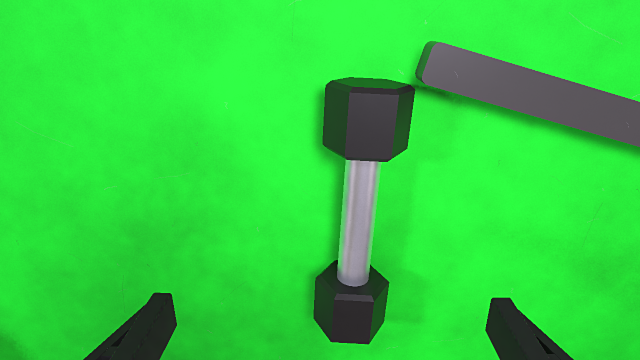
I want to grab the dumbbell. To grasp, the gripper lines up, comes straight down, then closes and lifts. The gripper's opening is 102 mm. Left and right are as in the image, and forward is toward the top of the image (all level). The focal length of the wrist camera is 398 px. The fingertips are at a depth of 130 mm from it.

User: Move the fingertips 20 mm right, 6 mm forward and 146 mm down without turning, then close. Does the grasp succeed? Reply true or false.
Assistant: false
